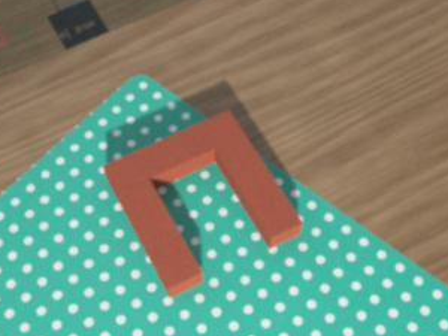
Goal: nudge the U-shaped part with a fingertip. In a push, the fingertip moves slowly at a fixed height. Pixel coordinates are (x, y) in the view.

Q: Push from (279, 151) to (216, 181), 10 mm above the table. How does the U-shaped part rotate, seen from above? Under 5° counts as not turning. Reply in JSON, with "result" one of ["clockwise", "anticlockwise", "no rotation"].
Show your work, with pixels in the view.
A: In the view, it goes mostly left.
The center of mass is at (195, 191).
The push's line passes through the center of mass.
Pushing left, through the center of mass, slides it with almost no turn.
Answer: {"result": "no rotation"}
